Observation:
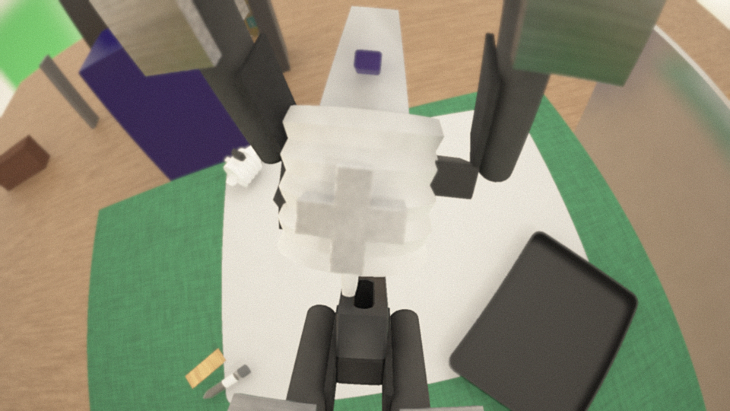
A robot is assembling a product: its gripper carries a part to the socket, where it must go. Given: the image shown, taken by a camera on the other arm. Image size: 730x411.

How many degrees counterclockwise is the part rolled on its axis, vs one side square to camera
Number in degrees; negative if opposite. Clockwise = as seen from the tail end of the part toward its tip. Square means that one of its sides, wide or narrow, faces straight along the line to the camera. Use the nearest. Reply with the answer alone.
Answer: -2

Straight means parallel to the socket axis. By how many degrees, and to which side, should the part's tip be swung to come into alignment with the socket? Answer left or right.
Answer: 3 degrees, right

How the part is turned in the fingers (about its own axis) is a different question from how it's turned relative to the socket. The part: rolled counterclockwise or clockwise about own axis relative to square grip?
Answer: Counterclockwise

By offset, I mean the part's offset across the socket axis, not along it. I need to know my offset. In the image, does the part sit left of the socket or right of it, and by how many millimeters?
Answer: Left of it, 4.0 mm

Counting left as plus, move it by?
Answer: -4.0 mm

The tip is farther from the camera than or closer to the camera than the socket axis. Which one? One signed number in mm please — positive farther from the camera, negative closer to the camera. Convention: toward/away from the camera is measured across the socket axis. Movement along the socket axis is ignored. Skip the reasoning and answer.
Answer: +0.2

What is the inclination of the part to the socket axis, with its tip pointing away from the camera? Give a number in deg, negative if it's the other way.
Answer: 0
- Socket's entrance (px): [364, 292]
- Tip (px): [349, 285]
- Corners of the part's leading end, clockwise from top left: [345, 274], [357, 275], [354, 297], [341, 295]
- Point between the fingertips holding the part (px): [380, 149]
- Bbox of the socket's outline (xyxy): [353, 278, 373, 308]
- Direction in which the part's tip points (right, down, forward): [-0.09, 0.97, 0.22]
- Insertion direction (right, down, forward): [-0.05, 0.97, 0.22]
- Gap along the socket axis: 1.9 mm
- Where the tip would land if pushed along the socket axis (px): [349, 291]
